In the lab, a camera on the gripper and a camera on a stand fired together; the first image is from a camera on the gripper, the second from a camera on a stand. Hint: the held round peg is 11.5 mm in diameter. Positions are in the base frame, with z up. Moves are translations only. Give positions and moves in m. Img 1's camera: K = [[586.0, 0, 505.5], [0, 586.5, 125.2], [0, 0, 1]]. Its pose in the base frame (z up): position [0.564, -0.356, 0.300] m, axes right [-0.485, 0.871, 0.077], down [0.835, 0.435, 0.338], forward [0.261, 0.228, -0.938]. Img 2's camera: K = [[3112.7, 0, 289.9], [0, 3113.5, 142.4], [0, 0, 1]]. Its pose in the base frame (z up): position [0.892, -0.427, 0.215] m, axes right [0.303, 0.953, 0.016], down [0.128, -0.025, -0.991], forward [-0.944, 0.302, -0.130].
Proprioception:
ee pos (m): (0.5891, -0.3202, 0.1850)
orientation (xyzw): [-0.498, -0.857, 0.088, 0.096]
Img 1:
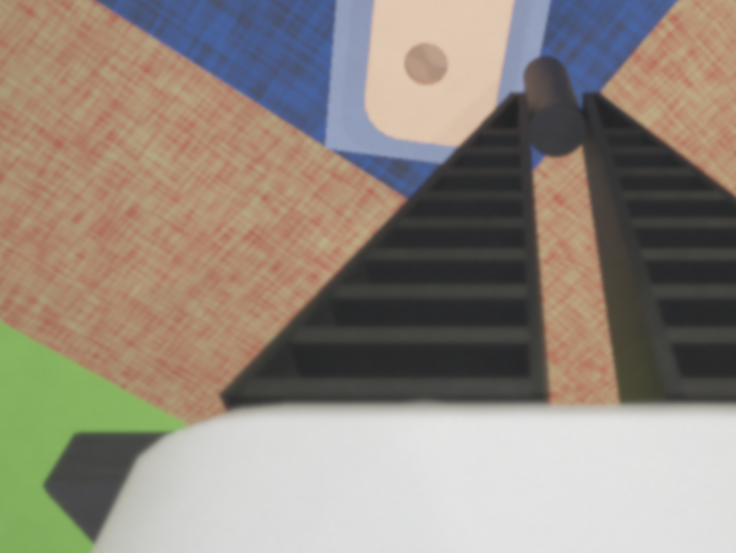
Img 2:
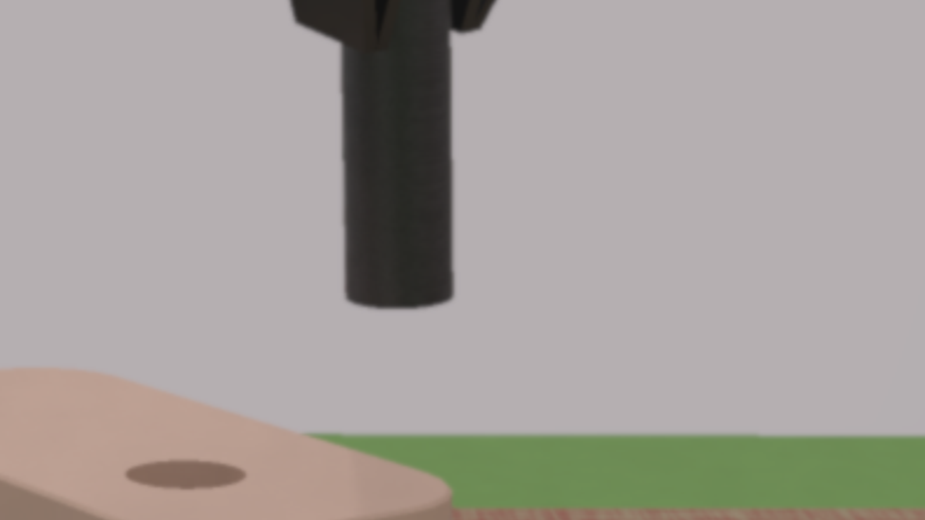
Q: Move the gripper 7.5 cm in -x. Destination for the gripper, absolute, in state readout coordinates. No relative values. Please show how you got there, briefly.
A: Now at (0.5891, -0.3202, 0.1850)
Move by (-0.0750, 0.0000, 0.0000)
x: 0.5891 - 0.0750 = 0.5141
y: -0.3202 + 0.0000 = -0.3202
z: 0.1850 + 0.0000 = 0.1850
=> (0.5141, -0.3202, 0.1850)
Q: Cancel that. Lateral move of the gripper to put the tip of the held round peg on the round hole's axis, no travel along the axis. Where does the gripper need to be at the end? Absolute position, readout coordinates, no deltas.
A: (0.6037, -0.3474, 0.1850)
